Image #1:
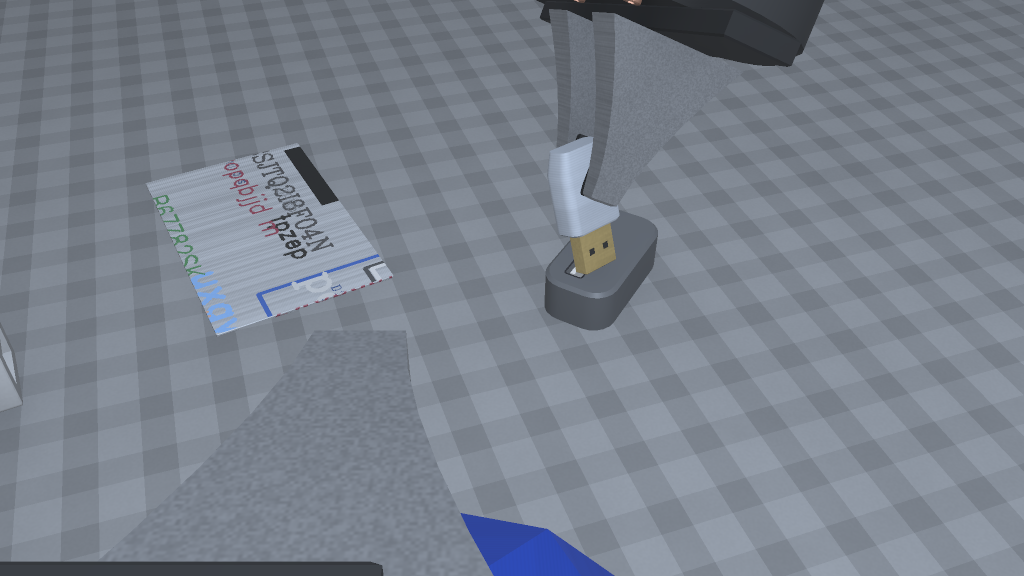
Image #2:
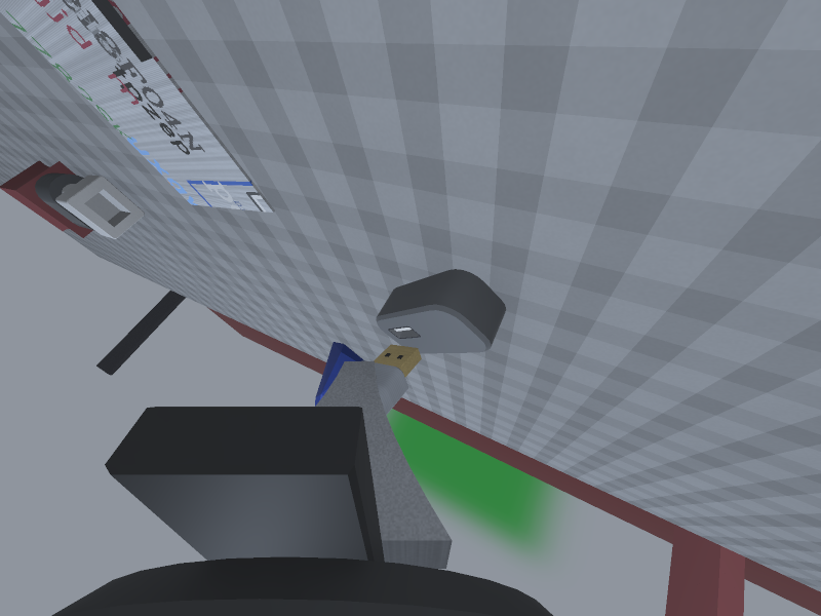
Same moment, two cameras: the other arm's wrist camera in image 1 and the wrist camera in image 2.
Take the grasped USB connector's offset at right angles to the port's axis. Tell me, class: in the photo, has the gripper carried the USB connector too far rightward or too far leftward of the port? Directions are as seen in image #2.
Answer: It has carried it too far rightward.

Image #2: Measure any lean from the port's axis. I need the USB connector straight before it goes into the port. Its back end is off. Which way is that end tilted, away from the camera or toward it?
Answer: Toward the camera.

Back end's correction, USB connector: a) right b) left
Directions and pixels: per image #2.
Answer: a

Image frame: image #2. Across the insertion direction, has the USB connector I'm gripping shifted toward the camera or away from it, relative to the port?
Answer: It has shifted away from the camera.

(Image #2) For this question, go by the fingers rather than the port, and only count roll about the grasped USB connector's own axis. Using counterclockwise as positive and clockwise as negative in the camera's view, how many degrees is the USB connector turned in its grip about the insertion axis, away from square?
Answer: +21°

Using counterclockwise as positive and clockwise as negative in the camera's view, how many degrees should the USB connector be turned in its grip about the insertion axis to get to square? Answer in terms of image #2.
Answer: -21°

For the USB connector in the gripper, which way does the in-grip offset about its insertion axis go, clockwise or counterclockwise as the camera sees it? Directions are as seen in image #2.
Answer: counterclockwise

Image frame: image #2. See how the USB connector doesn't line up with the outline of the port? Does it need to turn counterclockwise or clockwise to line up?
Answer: counterclockwise

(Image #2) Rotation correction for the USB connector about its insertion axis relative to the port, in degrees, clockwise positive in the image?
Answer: -18
